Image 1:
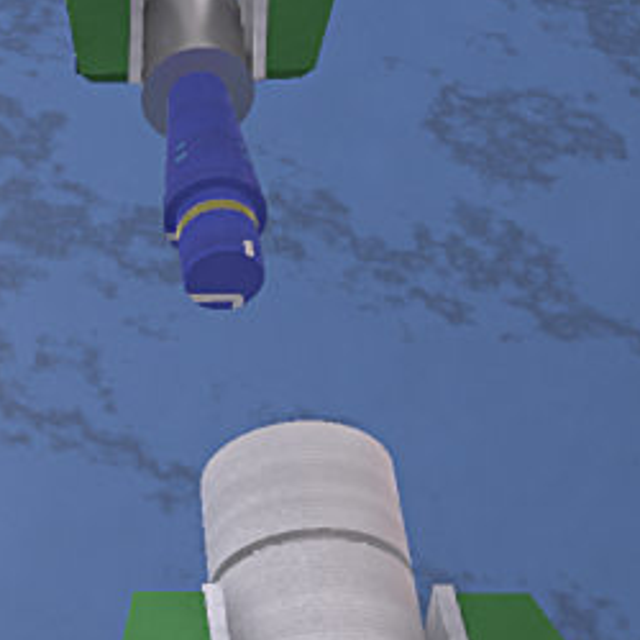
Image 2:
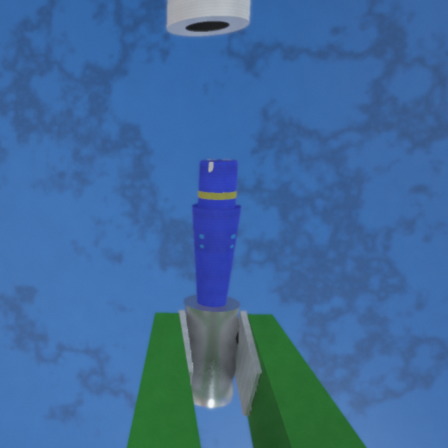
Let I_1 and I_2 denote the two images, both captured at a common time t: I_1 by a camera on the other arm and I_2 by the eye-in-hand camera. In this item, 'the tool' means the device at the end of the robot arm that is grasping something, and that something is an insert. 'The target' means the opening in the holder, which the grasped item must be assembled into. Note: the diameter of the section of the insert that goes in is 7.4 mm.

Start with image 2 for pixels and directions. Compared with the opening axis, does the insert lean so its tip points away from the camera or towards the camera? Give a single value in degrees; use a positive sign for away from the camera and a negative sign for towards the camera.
-5
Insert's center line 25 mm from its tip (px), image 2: (212, 280)
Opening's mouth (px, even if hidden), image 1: (295, 481)
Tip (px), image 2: (218, 160)
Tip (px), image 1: (224, 280)
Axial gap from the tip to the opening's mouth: 24.9 mm
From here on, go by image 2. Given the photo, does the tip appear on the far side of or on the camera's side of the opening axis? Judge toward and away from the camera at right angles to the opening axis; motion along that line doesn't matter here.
Far side
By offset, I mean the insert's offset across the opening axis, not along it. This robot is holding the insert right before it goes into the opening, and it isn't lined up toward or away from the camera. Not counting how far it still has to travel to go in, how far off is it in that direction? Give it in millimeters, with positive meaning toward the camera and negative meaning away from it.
-2.8 mm
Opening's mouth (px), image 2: (207, 26)
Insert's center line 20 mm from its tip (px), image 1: (205, 151)
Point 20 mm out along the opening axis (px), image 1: (271, 301)
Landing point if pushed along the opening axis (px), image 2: (223, 28)
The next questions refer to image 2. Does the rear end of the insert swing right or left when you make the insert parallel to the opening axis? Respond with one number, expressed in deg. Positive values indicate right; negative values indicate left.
1
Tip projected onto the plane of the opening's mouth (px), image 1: (249, 498)
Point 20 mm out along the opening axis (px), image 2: (203, 135)
